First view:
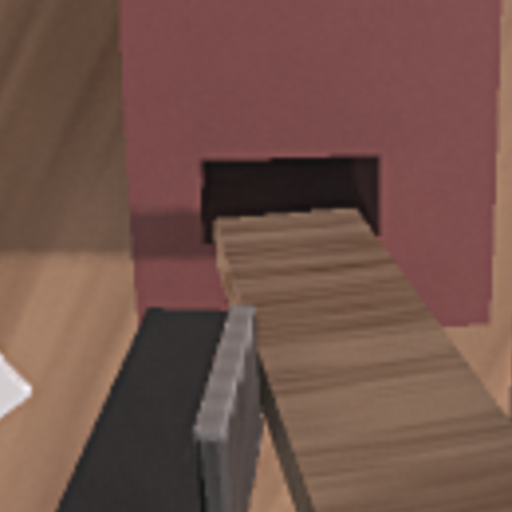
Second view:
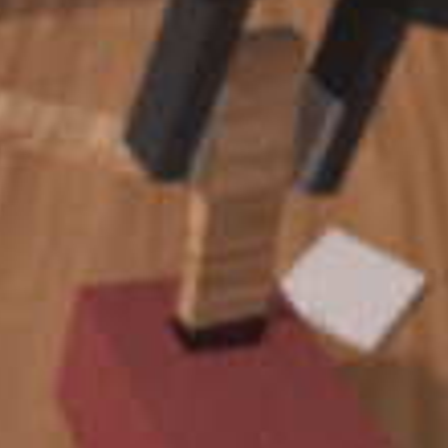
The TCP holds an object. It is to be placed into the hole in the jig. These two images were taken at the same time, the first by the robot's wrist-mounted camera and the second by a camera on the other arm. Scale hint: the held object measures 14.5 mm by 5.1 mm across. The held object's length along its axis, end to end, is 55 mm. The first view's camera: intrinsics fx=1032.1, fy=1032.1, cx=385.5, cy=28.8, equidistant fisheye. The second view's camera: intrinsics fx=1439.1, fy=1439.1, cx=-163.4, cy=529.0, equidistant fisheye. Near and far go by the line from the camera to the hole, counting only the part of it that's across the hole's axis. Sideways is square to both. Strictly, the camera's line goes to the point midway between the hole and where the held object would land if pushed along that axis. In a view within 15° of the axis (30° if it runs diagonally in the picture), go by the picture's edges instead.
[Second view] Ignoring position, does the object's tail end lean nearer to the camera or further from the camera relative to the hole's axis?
nearer

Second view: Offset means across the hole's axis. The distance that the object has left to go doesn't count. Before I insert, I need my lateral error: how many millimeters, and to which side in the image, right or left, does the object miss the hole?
1.3 mm, left

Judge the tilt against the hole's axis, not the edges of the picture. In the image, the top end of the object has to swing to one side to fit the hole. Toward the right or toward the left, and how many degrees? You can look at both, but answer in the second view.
Toward the right, 5.7°

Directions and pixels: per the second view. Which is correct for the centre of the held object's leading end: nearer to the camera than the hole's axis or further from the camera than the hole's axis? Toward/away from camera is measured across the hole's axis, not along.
further

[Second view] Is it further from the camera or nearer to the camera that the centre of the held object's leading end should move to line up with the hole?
nearer
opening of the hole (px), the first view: [290, 199]
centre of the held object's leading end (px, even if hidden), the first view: [284, 233]
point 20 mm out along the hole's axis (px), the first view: [309, 275]
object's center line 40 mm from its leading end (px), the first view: [392, 445]
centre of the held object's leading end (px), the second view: [221, 315]
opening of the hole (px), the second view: [224, 332]
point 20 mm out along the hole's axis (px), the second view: [251, 239]
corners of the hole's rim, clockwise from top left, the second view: [166, 320], [259, 310], [282, 343], [187, 355]
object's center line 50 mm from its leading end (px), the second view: [256, 64]
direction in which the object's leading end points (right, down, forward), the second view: [0.06, 0.66, 0.75]
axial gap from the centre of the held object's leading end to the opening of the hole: 0.8 mm
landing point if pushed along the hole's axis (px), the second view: [220, 318]
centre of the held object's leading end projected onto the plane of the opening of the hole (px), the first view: [284, 230]
